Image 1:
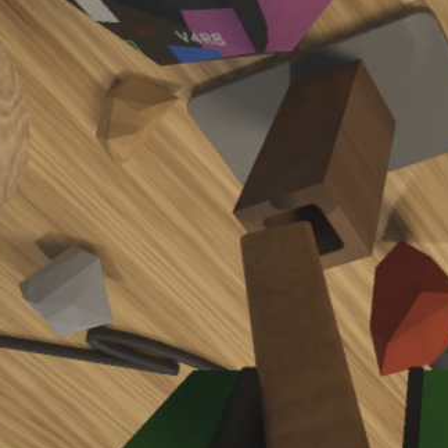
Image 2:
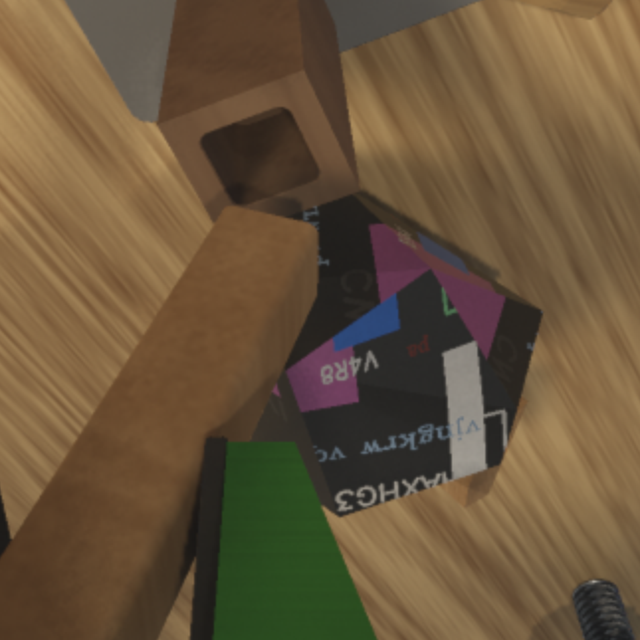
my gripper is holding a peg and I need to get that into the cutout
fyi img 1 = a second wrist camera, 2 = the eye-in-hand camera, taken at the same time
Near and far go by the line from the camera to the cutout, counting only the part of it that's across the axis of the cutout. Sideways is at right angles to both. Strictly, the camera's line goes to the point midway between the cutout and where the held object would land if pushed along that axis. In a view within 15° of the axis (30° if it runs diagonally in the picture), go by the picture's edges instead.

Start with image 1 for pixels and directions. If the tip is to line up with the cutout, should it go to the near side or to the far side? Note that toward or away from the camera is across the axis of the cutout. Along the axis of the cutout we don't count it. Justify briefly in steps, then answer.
Image 1: tip at [279, 253], cutout at [303, 234]
Image 2: tip at [270, 253], cutout at [261, 158]
Let g be the gap along the axis, d the offset away from image 1's camera, and s the offset to the right in image 1
s ≈ -2.9 mm
In image 1 it looks 4.0 mm out along the axis: 0.7 g + 0.71 d + 0.01 s = 4.0
In image 2 it looks 10.9 mm out along the axis: 0.57 g - 0.77 d - 0.28 s = 10.9
Solving: g = 10.9 mm, d = -5.0 mm
Final answer: Far side
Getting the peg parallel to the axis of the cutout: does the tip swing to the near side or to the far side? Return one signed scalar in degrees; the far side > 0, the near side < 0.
-9
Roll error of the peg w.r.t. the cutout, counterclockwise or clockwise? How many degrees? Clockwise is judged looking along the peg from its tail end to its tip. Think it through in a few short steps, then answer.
Across its tip, its midline runs from [244, 262] to [314, 245]
Matched to the cutout, that would run from [249, 271] to [310, 236]
So it's rolled about 23° clockwise
Final answer: Clockwise, 23°
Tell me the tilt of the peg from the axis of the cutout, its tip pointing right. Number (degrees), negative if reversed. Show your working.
Tip at [279, 253]
30 mm back along its center line: [308, 401]
If it were straight, that would be at [224, 416]
The difference has a component of 75.4 px right
At about 7.64 px/mm, that's 75.4 / 7.64 = 9.9 mm
Its tail end leans asin(9.9 / 30) = 19° that way, so its tip points left
Final answer: -19
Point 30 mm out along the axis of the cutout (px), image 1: [260, 373]
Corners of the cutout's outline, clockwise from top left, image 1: [259, 220], [315, 202], [346, 247], [291, 264]
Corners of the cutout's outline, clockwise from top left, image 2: [196, 137], [287, 104], [323, 178], [236, 209]
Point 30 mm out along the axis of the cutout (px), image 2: [262, 337]
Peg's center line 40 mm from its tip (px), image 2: [103, 557]
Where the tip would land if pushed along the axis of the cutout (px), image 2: [269, 196]
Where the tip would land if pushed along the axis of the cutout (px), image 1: [294, 210]
